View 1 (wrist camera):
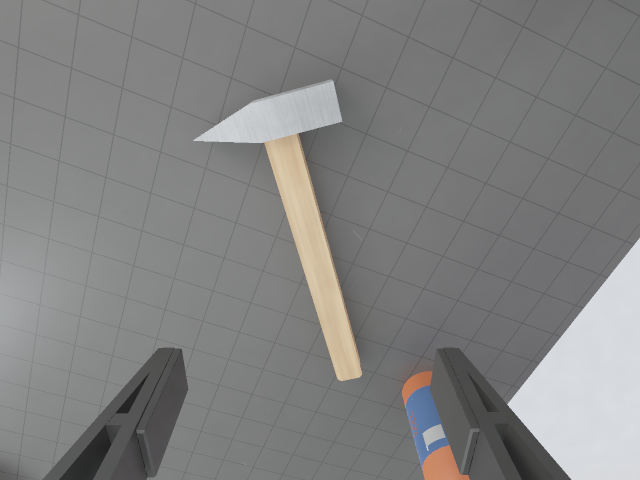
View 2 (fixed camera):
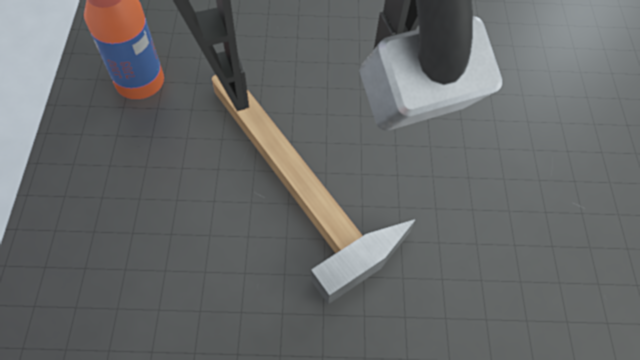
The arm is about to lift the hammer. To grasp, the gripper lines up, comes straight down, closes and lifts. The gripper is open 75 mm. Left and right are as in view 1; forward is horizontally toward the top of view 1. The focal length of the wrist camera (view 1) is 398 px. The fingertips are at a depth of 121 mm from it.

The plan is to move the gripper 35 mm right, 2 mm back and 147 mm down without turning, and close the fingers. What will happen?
A finger hits the hammer on the way in.
